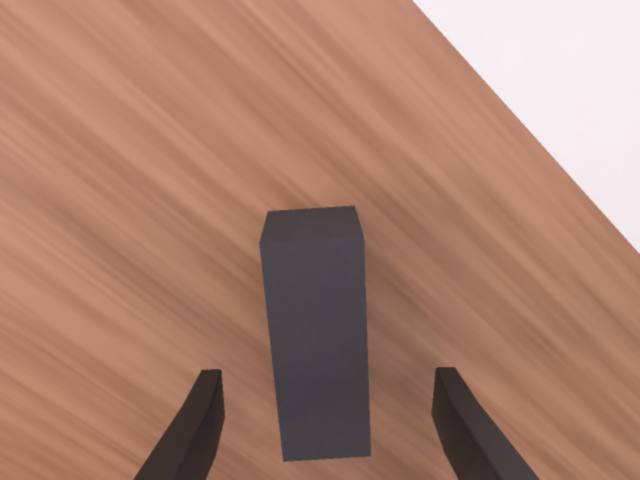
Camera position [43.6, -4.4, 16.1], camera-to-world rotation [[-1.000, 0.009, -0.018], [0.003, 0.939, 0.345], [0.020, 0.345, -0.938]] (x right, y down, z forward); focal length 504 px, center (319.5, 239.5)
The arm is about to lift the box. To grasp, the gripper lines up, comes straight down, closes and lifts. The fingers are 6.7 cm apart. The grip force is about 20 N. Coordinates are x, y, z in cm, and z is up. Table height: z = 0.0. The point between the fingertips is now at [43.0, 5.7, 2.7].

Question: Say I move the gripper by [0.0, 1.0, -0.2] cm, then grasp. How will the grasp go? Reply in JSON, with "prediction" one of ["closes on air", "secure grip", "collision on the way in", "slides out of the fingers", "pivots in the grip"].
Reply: {"prediction": "secure grip"}

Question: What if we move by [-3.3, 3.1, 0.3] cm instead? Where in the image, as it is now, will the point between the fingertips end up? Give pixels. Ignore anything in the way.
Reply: [426, 474]
